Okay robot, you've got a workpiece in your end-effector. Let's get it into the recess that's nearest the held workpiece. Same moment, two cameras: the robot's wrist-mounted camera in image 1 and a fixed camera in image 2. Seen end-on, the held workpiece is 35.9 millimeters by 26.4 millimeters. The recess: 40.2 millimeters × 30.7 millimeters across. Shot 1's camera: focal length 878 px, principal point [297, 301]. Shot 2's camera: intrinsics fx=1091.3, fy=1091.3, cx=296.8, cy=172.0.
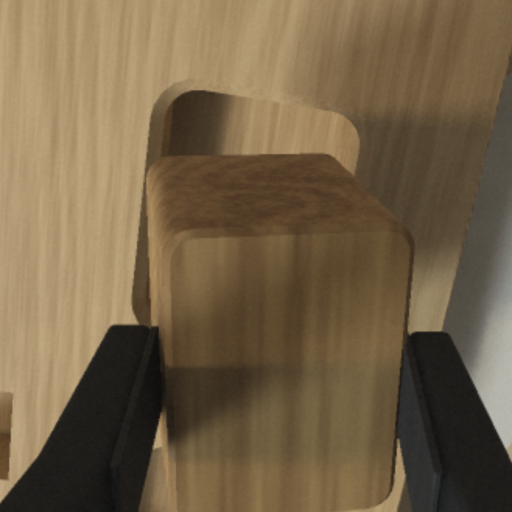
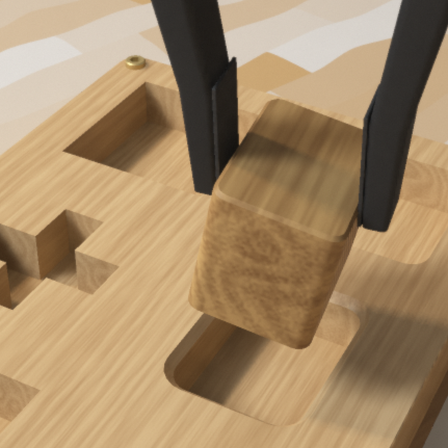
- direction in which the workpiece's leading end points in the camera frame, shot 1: [-0.21, -0.39, 0.90]
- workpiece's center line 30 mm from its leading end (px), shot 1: [287, 380]
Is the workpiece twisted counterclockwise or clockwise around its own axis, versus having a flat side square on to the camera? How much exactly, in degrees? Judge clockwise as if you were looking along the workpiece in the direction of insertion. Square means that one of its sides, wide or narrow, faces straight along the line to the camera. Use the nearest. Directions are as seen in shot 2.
clockwise, 7°
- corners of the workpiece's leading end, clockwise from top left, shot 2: [245, 206], [348, 246], [303, 352], [187, 305]
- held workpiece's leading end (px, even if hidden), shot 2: [272, 274]
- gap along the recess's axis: 20.2 mm
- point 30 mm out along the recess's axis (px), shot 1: [241, 296]
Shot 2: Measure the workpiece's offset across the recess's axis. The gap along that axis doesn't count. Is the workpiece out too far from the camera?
No
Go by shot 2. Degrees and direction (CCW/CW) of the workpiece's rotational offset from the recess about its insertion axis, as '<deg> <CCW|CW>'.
8 CCW
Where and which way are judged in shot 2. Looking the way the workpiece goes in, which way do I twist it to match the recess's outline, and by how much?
Clockwise, 8°
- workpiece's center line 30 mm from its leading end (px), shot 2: [304, 167]
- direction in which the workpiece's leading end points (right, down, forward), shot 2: [-0.22, 0.75, 0.62]
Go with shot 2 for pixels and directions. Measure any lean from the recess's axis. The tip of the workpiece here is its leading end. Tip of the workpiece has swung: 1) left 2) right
1
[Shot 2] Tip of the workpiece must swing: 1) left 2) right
2
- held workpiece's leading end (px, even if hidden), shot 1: [245, 279]
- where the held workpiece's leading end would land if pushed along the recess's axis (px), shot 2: [268, 344]
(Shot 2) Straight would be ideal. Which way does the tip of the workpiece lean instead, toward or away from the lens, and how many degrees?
Away from the lens, 4°
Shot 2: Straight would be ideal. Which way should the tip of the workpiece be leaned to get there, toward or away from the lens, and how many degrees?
Toward the lens, 4°
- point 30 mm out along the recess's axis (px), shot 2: [275, 234]
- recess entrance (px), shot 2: [270, 340]
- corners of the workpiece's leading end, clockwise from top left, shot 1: [151, 160], [337, 157], [326, 381], [159, 394]
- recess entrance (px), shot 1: [248, 228]
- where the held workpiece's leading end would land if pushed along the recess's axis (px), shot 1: [249, 235]
